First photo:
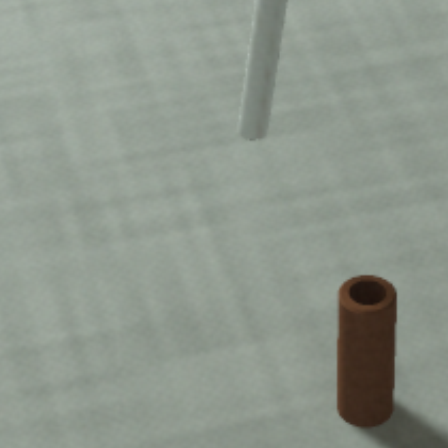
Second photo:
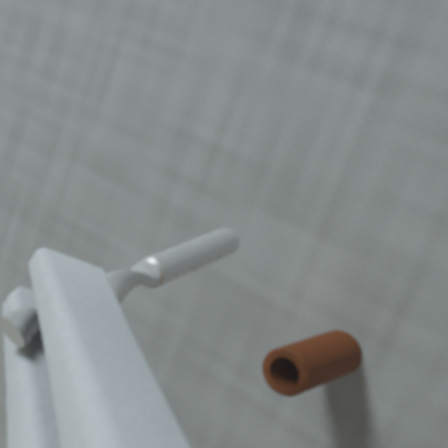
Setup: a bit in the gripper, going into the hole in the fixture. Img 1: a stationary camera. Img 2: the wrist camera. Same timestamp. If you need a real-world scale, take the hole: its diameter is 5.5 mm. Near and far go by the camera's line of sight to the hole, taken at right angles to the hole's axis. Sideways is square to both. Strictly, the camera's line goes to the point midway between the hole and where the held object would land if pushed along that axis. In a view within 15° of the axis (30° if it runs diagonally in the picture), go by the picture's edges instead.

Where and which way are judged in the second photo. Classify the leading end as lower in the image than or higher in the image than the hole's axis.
higher

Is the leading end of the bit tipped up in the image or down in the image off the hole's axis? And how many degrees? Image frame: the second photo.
up, 7°

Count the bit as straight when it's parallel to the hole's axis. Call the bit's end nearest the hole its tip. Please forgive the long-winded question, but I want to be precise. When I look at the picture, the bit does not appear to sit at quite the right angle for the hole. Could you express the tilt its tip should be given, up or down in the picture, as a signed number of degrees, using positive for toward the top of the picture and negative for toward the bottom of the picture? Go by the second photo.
-7°

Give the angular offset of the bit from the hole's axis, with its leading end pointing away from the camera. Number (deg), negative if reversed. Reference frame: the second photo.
3

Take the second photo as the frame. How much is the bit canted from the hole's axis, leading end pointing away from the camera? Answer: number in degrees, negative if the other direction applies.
3
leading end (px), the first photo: (252, 133)
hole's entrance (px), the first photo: (367, 292)
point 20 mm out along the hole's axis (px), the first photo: (369, 185)
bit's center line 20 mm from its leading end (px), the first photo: (268, 23)
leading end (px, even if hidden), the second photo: (227, 240)
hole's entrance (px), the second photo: (284, 372)
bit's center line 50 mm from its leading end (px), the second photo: (63, 309)
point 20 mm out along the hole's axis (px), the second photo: (227, 393)
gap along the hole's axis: 15.7 mm
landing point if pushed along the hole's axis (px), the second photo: (271, 234)
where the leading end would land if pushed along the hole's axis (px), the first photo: (254, 215)
